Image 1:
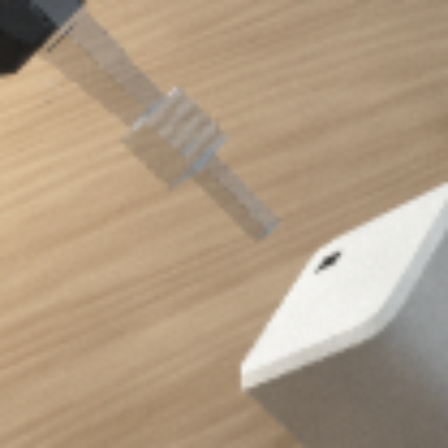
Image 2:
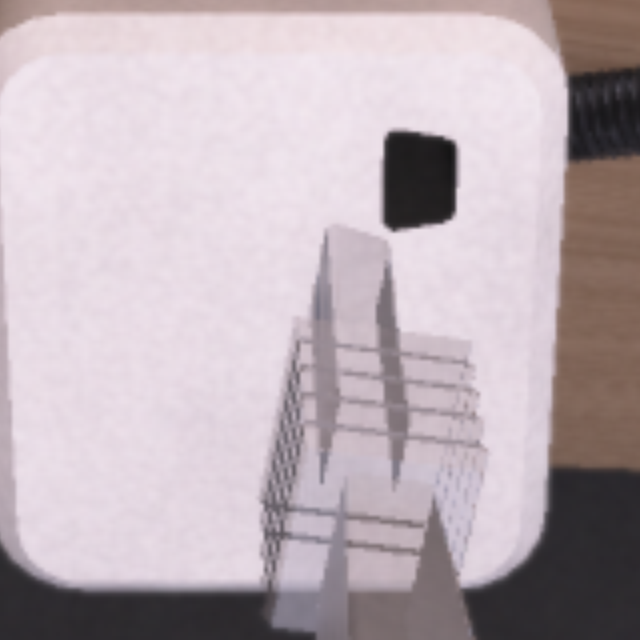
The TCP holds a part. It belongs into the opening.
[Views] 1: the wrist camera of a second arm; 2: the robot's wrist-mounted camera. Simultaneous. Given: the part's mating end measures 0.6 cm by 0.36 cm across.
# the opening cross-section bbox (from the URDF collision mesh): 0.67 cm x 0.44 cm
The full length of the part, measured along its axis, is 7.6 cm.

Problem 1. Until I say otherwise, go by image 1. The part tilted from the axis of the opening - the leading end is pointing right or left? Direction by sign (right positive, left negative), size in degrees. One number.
-1
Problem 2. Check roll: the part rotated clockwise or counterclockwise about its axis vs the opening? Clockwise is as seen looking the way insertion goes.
Clockwise
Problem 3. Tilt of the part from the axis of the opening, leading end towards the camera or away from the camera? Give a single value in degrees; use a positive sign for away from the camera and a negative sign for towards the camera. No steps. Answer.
-1
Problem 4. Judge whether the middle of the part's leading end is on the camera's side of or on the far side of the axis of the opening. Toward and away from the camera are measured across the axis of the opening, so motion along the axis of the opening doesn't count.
Camera's side
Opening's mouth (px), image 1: (329, 261)
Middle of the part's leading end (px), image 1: (267, 230)
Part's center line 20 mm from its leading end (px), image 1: (180, 144)
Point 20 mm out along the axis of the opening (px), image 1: (244, 177)
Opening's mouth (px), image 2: (419, 180)
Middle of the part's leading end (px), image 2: (350, 271)
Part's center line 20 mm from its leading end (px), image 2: (367, 468)
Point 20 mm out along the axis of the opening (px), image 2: (438, 352)
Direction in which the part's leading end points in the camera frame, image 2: [-0.02, -0.49, 0.87]
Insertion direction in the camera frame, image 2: [0.00, -0.49, 0.87]
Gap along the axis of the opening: 11.6 mm
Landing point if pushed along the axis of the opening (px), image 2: (344, 177)
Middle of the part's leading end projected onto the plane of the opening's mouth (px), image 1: (316, 279)
